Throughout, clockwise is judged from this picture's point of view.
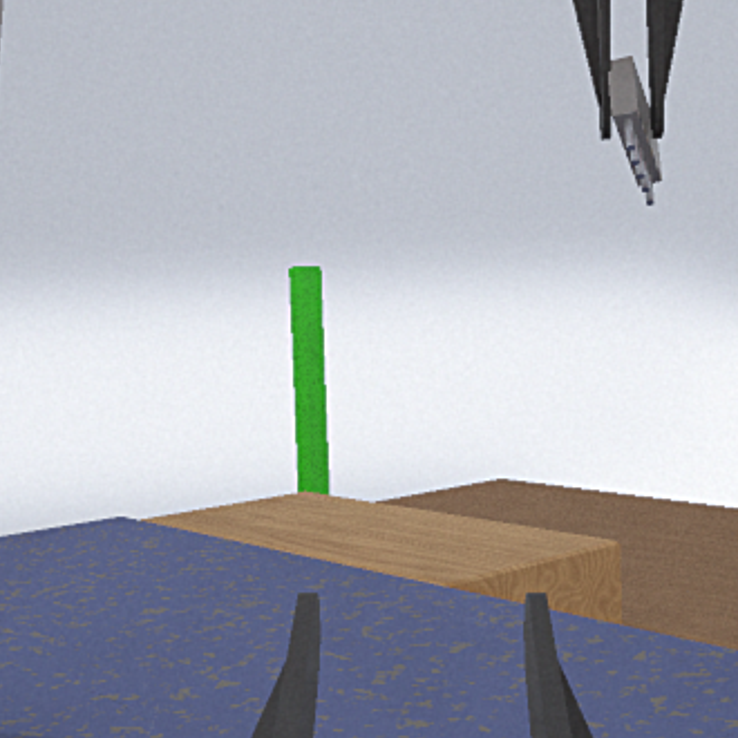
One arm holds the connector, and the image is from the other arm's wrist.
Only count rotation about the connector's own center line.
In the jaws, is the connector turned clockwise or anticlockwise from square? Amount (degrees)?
Anticlockwise, 18°
